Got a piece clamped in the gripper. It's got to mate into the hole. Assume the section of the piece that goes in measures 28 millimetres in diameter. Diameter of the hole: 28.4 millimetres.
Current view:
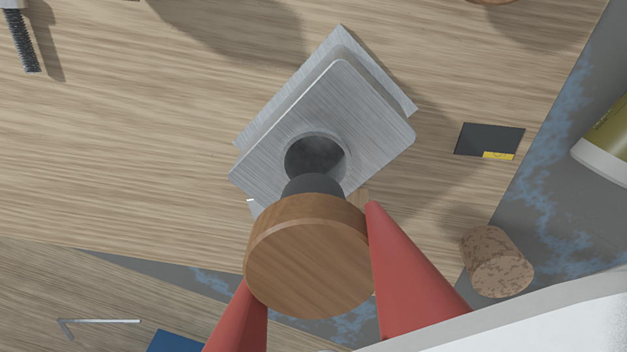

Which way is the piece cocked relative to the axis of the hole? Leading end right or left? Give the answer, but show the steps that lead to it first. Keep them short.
Leading end at (313, 200)
30 mm back along its center line: (312, 256)
If it were straight, that would be at (306, 256)
The difference has a component of 5.6 px right
At about 3.32 px/mm, that's 5.6 / 3.32 = 1.7 mm
Its tail end leans asin(1.7 / 30) = 3° that way, so its leading end points left
Final answer: left
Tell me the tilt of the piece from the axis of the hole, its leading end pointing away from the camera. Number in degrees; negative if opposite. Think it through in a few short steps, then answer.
If it were straight, the piece would be seen about 34° from end-on
It's seen about 34° from end-on
Its tail end leans 34 - 34 = 0°
Final answer: 0
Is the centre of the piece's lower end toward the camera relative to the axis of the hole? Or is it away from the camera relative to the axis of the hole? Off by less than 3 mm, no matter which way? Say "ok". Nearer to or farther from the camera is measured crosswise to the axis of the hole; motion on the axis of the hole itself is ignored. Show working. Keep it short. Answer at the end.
Leading end at (313, 200), hole at (315, 165)
Gap along the axis ≈ 25.5 mm
Pushed straight in, it lands at (316, 168)
Its miss has a component of 3.6 px away from the camera
Scale that way ≈ 1.96 px/mm
Offset = 3.6 / 1.96 = 1.8 mm
Final answer: ok
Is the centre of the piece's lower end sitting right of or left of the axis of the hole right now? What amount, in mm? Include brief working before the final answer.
Leading end at (313, 200), hole at (315, 165)
Gap along the axis ≈ 25.5 mm
Pushed straight in, it lands at (316, 168)
Its miss has a component of 1.5 px right
Scale that way ≈ 2.23 px/mm
Offset = 1.5 / 2.23 = 0.7 mm
Final answer: 0.7 mm right
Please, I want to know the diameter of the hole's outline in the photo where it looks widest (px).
63
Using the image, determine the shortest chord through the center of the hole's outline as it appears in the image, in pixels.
56
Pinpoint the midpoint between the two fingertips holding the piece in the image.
(313, 235)
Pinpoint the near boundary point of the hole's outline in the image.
(319, 135)
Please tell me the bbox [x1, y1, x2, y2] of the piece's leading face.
[281, 173, 344, 225]
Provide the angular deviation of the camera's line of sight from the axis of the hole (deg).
28
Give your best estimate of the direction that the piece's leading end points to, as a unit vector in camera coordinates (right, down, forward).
[0.01, -0.49, 0.87]
